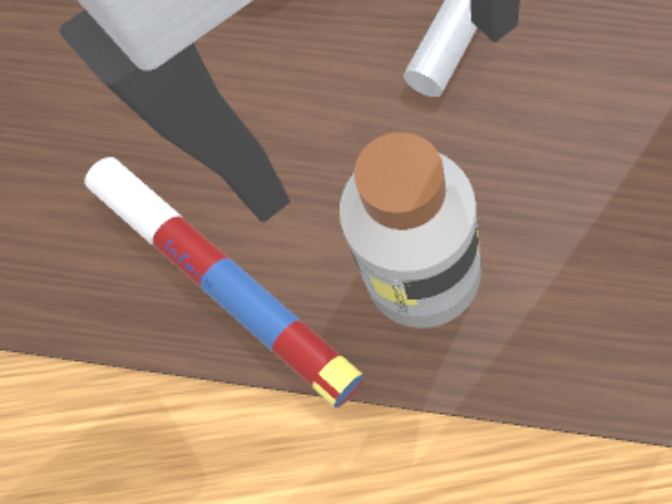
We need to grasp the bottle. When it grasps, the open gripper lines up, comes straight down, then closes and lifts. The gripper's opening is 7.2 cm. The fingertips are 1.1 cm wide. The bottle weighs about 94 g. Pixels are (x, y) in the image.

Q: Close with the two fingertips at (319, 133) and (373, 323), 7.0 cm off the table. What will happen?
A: It slips out as the fingers close.
